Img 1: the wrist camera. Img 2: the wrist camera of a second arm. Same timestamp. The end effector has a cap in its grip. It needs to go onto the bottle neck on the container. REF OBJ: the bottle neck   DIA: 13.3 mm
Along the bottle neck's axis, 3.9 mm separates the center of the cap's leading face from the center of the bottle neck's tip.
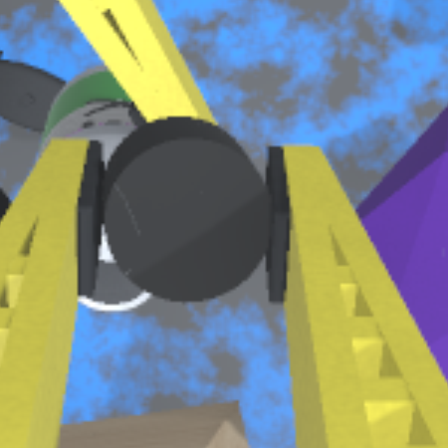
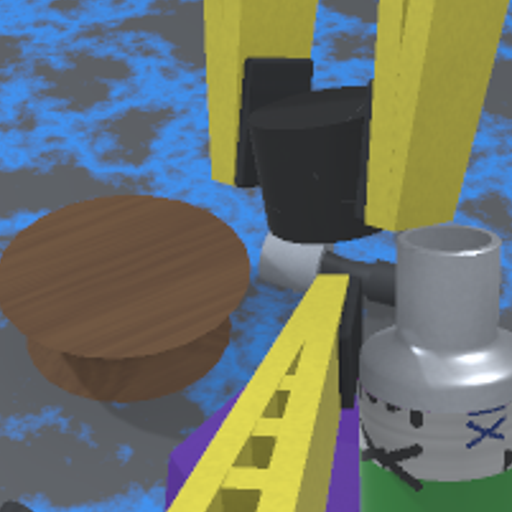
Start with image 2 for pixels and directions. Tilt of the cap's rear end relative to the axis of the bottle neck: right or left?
left

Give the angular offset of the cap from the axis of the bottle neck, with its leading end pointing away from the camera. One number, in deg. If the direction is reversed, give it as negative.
5

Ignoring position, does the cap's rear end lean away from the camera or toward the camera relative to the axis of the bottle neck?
toward

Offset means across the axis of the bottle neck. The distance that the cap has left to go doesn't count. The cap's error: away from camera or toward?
Toward the camera.

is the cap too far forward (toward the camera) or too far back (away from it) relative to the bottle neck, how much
too far forward, 4 mm
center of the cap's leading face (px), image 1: [178, 191]
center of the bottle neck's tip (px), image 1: [111, 265]
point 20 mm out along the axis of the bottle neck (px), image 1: [106, 346]
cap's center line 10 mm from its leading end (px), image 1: [186, 212]
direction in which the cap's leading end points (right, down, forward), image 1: [-0.11, -0.10, 0.99]
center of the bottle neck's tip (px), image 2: [448, 238]
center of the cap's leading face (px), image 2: [340, 216]
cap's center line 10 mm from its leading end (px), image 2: [327, 139]
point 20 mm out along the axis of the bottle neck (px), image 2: [452, 82]
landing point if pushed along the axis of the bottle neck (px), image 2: [340, 246]
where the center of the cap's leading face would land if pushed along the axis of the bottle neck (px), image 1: [177, 178]

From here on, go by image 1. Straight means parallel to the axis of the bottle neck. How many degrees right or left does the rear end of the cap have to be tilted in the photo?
3° left.

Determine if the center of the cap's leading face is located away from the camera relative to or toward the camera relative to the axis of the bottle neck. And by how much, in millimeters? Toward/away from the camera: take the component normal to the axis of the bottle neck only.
12 mm toward
